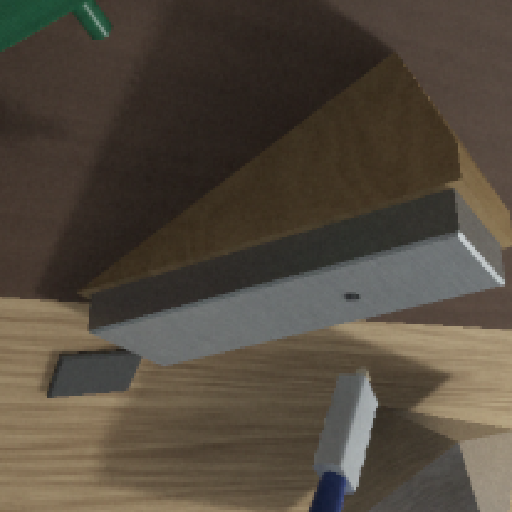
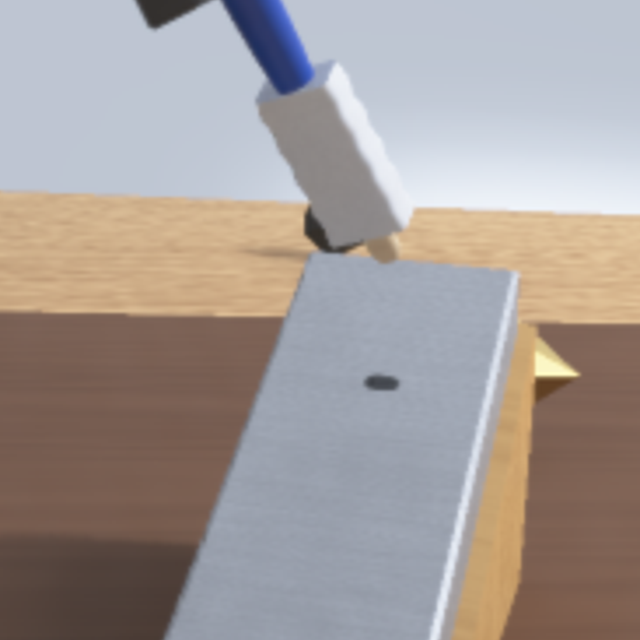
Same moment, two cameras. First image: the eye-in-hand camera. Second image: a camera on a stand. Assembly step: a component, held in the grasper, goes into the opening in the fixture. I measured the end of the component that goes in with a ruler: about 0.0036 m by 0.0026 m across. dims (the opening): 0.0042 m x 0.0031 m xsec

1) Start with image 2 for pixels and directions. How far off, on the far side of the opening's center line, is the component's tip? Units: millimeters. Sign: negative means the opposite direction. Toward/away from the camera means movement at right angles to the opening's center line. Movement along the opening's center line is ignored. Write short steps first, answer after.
Image 2: leading end at [390, 258], opening at [381, 383]
Image 1: leading end at [363, 371], opening at [351, 296]
Let g be the gap along the axis, d the offset away from image 2's camera, and s the offset to the right in image 2
s ≈ 0.8 mm
In image 2 it looks 13.7 mm out along the axis: 0.83 g + 0.56 d = 13.7
In image 1 it looks 14.4 mm out along the axis: 0.92 g - 0.23 d + 0.33 s = 14.4
Solving: g = 15.7 mm, d = 1.2 mm
=> 1.2
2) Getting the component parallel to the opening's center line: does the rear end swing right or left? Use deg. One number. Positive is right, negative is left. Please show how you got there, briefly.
Leading end at [390, 258]
30 mm back along its center line: [272, 39]
If it were straight, that would be at [392, 12]
The difference has a component of 119.4 px left
At about 9.49 px/mm, that's 119.4 / 9.49 = 12.6 mm
Its rear end leans asin(12.6 / 30) = 25° that way, so its leading end points right
=> 25
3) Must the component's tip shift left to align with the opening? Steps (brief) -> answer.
Leading end at [390, 258], opening at [381, 383]
Gap along the axis ≈ 15.8 mm
Pushed straight in, it lands at [389, 377]
Its miss has a component of 7.3 px right
Scale that way ≈ 8.82 px/mm
Offset = 7.3 / 8.82 = 0.8 mm
=> Yes
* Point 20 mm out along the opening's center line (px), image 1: [357, 392]
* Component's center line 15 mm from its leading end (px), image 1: [345, 434]
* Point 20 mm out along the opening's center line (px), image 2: [382, 230]
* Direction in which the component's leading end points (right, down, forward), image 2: [0.47, 0.79, 0.39]
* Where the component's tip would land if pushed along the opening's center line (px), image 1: [358, 296]
